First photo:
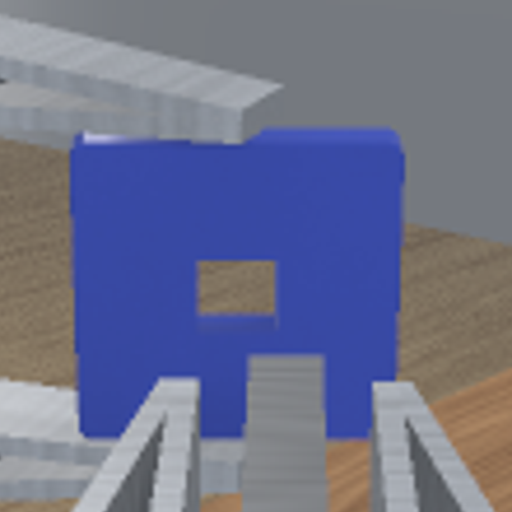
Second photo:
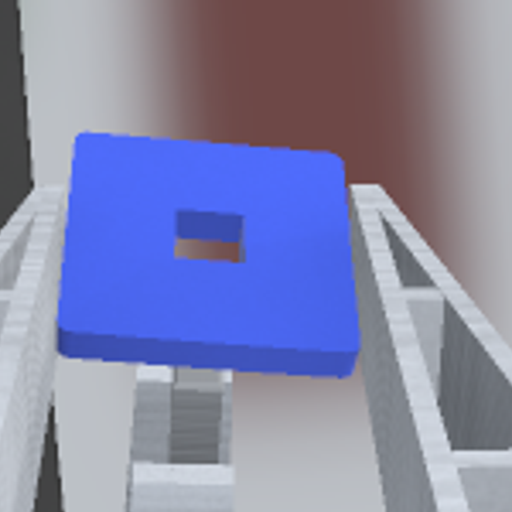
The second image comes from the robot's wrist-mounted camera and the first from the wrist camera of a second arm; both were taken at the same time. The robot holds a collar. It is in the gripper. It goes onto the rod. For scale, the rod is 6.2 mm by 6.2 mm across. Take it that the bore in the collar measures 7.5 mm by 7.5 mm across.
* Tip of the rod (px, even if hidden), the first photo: (285, 386)
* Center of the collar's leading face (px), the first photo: (236, 297)
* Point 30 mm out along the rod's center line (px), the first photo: (286, 270)
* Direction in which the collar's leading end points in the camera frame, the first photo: [0.06, 0.42, -0.90]
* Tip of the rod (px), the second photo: (197, 367)
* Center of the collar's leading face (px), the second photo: (205, 264)
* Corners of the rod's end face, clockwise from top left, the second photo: (178, 352), (217, 353), (217, 382), (177, 381)
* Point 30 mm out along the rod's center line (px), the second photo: (207, 178)
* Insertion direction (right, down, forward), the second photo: [-0.04, 0.78, 0.62]
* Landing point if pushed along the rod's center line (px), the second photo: (198, 396)
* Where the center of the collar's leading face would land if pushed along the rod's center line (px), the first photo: (229, 384)

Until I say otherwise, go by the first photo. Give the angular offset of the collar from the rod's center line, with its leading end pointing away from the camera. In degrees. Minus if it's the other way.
4

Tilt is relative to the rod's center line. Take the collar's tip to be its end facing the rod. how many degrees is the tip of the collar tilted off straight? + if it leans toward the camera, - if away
-4°

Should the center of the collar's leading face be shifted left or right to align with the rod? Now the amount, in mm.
Right, 4.7 mm

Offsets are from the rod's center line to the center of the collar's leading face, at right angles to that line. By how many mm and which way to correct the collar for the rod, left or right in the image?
4.7 mm right

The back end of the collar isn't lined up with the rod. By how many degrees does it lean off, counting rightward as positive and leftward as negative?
-2°

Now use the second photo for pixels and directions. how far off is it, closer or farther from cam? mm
closer, 4.7 mm
